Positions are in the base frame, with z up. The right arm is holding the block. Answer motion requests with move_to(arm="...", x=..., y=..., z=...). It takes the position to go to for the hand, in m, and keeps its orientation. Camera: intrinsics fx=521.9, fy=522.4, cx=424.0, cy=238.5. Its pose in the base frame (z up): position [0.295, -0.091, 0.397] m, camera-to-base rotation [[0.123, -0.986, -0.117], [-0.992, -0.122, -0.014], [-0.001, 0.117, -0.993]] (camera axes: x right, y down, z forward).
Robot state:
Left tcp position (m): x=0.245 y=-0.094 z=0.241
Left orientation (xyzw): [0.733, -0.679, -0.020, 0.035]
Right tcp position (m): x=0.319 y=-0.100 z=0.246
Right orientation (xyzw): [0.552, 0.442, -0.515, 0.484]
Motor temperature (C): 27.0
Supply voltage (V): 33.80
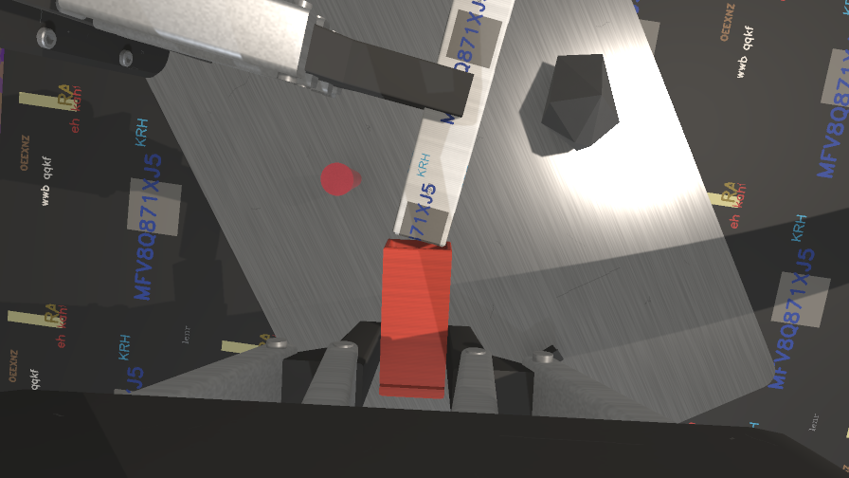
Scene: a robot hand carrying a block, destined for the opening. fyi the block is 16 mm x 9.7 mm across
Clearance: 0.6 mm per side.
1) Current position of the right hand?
x=0.319 y=-0.100 z=0.246

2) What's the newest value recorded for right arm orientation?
[0.552, 0.442, -0.515, 0.484]
